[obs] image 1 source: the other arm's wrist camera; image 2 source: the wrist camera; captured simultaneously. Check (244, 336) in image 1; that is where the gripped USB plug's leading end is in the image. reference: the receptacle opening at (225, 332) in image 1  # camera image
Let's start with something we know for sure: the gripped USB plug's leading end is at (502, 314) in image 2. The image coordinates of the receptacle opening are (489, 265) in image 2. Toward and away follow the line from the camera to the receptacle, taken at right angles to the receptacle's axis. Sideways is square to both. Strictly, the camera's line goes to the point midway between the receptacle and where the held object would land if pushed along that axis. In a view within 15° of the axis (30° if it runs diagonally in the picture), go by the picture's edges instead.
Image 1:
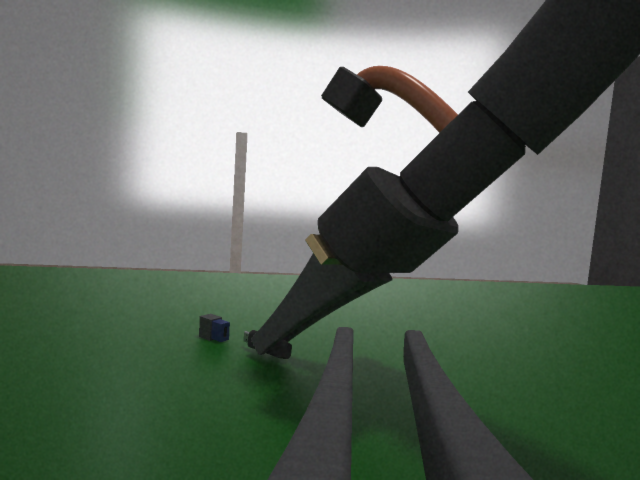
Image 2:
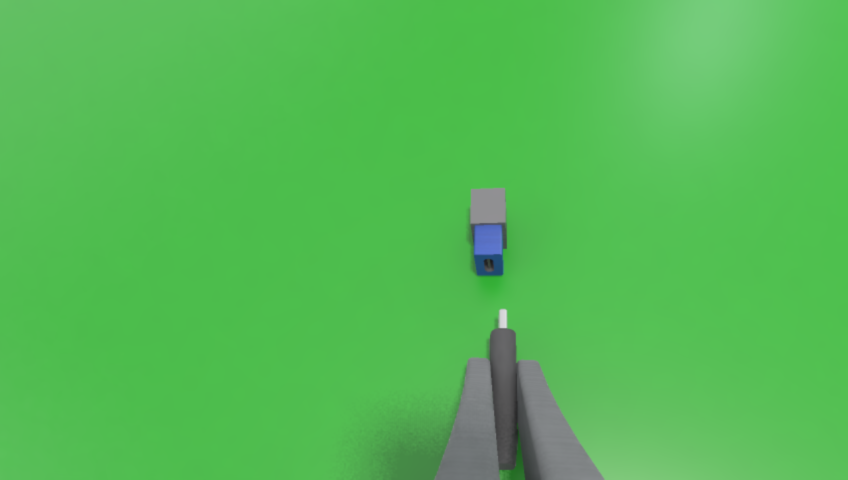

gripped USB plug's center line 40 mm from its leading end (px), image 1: (284, 349)
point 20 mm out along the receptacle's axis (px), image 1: (243, 338)
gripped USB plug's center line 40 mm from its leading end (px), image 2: (503, 450)
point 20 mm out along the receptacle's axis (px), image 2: (488, 322)
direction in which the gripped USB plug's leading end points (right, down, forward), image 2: [0.07, -0.86, 0.50]
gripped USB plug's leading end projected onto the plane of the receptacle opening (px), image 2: (502, 264)
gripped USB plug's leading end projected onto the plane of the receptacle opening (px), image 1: (229, 330)
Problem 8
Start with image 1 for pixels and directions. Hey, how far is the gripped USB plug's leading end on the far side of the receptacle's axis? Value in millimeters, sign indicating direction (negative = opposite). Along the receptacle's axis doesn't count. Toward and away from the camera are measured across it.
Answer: 4
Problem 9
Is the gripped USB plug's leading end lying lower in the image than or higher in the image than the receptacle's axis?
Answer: higher
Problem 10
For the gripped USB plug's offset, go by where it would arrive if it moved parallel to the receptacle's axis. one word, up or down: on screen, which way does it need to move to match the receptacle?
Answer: down
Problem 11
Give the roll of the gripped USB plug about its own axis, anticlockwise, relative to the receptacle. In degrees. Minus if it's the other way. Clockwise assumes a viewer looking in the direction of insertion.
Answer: -6
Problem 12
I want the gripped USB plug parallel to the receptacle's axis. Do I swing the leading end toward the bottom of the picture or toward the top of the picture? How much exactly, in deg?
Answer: 0 degrees
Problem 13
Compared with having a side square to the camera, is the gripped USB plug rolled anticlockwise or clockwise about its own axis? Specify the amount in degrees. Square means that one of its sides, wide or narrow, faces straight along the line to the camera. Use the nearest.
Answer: Can't tell exactly from this view: probably between 12 degrees anticlockwise and 43 degrees anticlockwise. I'd look again from closer, or from another side.
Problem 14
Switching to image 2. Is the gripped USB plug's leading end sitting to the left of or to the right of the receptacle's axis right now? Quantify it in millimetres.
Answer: right, 4 mm
